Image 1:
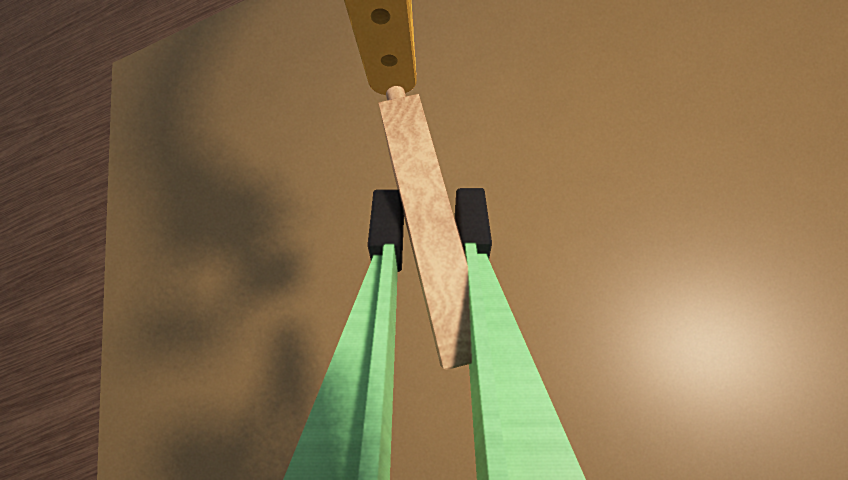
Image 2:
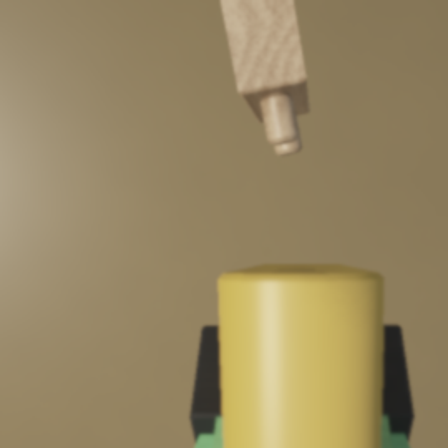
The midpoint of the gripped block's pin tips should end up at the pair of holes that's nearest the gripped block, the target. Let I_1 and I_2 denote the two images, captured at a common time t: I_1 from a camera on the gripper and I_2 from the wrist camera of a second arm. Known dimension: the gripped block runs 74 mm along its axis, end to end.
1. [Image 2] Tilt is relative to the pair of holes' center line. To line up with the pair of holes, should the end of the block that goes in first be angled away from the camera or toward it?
toward
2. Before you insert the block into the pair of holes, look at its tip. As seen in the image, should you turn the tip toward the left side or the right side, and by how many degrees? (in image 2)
The left side, 10 degrees
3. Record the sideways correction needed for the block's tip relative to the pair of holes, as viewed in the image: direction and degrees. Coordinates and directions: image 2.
Left, 10°
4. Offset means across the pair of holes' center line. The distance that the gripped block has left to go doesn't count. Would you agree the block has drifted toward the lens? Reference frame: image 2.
No
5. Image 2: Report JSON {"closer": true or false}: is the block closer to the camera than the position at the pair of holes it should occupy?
{"closer": false}
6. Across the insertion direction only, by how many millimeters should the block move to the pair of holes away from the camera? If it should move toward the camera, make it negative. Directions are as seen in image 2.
-5.6 mm
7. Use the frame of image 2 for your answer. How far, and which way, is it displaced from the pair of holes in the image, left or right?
2.0 mm left
